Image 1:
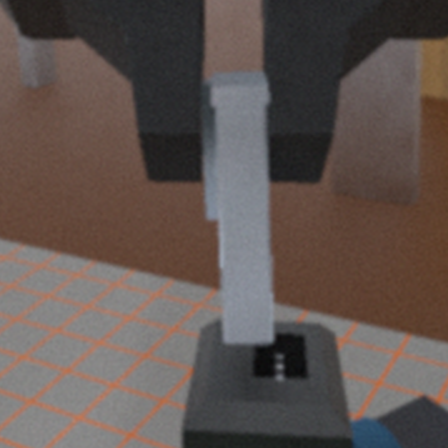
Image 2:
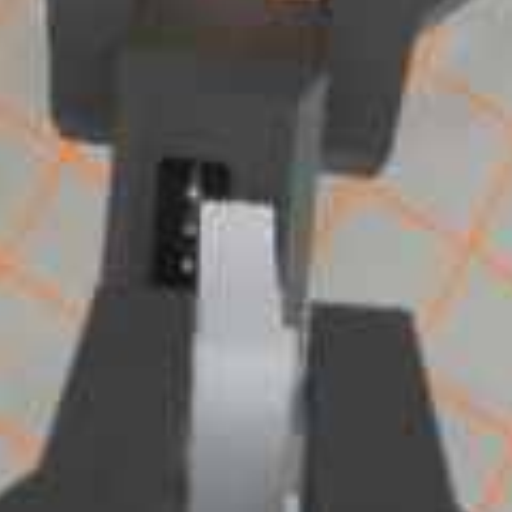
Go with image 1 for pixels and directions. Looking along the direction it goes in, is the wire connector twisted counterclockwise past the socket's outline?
Yes.
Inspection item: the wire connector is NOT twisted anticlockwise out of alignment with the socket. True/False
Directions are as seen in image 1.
False
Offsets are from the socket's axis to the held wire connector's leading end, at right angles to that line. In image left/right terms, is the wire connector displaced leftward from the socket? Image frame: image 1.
Yes
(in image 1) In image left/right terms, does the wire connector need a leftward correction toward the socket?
No
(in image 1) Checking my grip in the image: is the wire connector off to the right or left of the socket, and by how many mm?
Left, 3.8 mm
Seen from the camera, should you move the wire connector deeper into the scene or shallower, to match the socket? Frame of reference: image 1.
Shallower
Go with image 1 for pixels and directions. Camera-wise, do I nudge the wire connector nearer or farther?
nearer
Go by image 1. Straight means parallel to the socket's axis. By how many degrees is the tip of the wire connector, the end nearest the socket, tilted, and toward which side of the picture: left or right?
2° to the right
